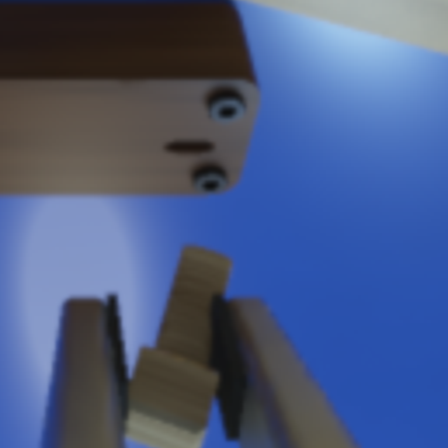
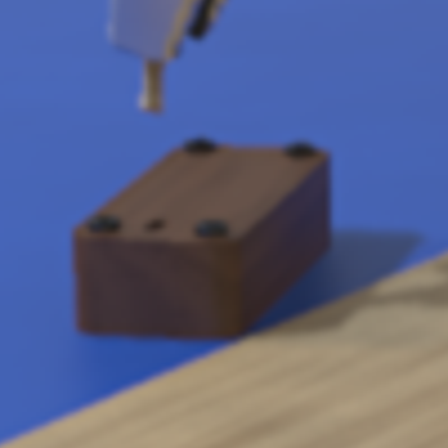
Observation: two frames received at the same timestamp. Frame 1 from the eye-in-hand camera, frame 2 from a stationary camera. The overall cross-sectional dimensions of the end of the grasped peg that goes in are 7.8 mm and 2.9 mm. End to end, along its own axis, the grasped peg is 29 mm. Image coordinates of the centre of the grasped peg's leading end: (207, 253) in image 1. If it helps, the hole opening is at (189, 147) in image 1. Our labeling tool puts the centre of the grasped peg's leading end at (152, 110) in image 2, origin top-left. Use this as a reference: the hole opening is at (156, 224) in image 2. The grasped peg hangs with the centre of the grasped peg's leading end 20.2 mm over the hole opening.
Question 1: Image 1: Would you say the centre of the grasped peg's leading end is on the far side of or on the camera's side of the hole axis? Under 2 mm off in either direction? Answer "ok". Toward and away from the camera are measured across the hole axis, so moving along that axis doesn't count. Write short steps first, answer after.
Image 1: tip at (207, 253), hole at (189, 147)
Image 2: tip at (152, 110), hole at (156, 224)
Let g be the gap along the axis, d the offset away from image 1's camera, and s the offset to the right in image 1
s ≈ 0.0 mm
In image 1 it looks 16.0 mm out along the axis: 0.79 g + 0.61 d = 16.0
In image 2 it looks 0.0 mm across the axis (right is positive): -1.0 d - 0.08 s = 0.0
Solving: g = 20.3 mm, d = 0.0 mm
So: ok

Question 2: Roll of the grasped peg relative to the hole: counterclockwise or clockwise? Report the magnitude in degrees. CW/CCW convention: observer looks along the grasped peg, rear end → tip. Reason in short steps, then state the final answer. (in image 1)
Across its tip, its midline runs from (183, 245) to (232, 261)
Matched to the hole, that would run from (183, 245) to (232, 261)
So it's rolled about 0°
So: 0°

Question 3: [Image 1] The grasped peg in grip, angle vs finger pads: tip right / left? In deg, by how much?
21° right
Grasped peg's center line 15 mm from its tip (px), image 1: (184, 342)
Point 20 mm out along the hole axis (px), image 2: (152, 111)
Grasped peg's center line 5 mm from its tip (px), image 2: (153, 82)
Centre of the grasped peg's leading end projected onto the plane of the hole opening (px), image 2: (156, 224)
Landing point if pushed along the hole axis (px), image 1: (189, 147)

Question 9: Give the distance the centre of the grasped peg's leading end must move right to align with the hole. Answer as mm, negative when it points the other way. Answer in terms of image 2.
0.0
